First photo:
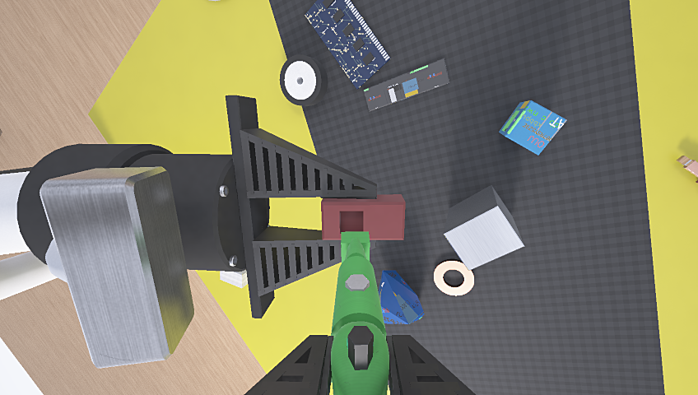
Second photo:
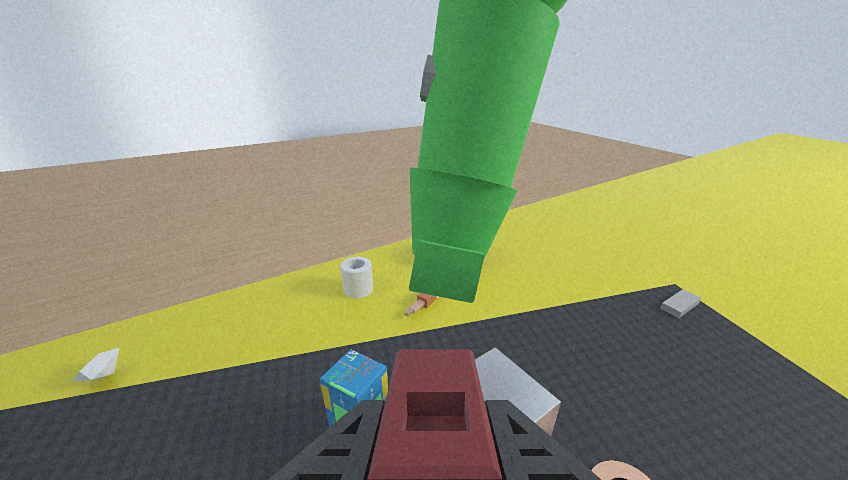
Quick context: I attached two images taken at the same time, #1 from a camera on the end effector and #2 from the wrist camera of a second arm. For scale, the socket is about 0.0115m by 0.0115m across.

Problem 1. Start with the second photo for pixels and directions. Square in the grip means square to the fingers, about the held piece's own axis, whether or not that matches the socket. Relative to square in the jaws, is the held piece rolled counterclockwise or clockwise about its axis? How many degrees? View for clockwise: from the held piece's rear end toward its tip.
0°
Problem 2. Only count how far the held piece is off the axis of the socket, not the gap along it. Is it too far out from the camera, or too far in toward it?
Too far out from the camera, 2.0 mm.
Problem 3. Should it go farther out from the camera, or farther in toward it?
Farther in toward the camera, 2.0 mm.
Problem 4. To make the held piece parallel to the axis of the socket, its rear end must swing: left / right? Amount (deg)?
12° left
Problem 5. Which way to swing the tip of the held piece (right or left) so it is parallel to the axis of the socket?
Right
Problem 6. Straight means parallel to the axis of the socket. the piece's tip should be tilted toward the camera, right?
no
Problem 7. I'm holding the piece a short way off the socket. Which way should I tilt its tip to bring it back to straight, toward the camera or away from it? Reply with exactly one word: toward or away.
away
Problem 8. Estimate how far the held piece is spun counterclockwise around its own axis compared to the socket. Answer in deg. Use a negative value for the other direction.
0
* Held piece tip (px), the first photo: [355, 242]
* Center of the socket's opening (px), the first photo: [351, 222]
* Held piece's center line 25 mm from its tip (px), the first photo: [356, 285]
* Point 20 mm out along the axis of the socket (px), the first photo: [350, 238]
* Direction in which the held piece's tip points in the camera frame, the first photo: [-0.03, -0.47, 0.88]
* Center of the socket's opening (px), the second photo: [436, 409]
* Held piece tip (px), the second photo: [440, 289]
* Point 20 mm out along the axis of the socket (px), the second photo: [436, 304]
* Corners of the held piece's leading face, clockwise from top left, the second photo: [413, 277], [466, 287], [471, 303], [409, 290]
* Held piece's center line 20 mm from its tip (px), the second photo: [464, 176]
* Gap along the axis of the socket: 0.0222 m
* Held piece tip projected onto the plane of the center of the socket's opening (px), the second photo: [439, 403]
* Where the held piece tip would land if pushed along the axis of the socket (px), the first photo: [355, 223]
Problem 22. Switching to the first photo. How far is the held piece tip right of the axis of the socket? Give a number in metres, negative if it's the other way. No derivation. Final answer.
0.0020
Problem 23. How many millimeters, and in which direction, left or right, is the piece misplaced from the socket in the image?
2.0 mm, right
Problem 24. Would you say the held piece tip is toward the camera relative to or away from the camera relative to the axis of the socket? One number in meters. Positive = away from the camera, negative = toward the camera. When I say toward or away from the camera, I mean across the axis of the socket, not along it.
0.0006
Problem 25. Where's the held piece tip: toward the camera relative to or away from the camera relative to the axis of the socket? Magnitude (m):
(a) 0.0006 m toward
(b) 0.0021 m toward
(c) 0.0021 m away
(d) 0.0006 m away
d
